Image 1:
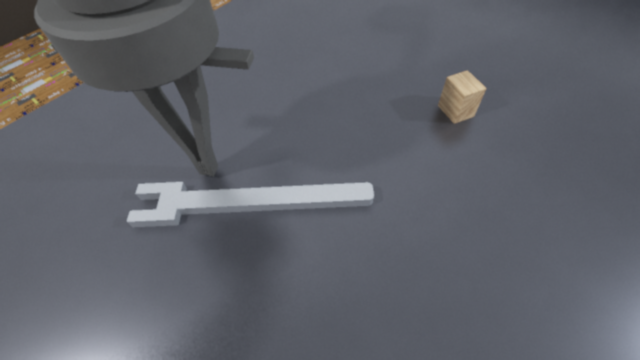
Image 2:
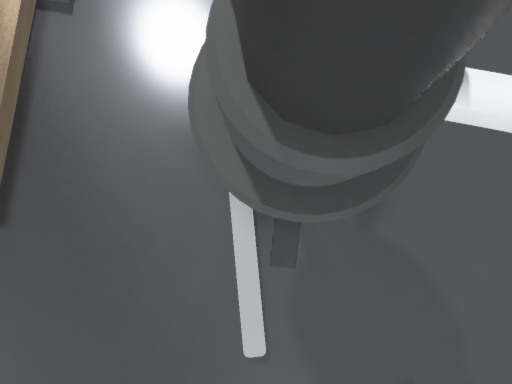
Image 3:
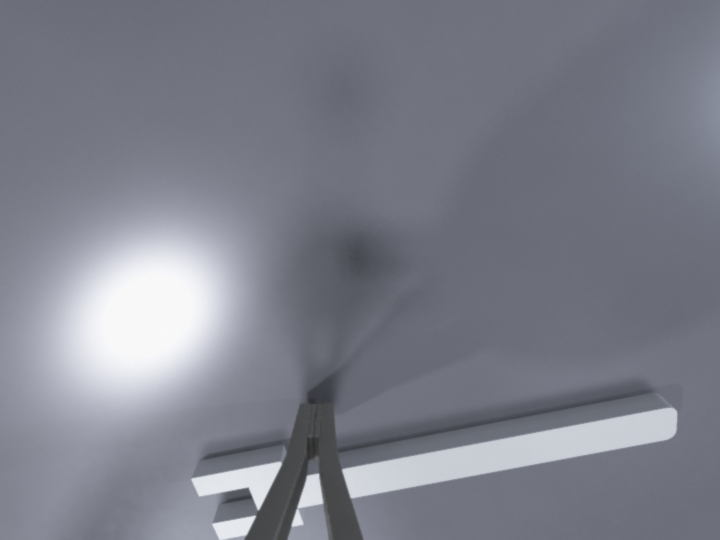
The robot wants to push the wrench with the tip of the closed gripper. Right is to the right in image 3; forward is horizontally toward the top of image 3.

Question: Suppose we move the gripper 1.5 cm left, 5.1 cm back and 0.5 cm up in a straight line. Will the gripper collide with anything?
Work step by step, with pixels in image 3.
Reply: Path of the gripper's tip: (317, 415) to (285, 524)
Height above the table: 0.4 cm to 0.9 cm
After 2.1 cm, a finger hits the wrench at (320, 474).
Answer: Yes
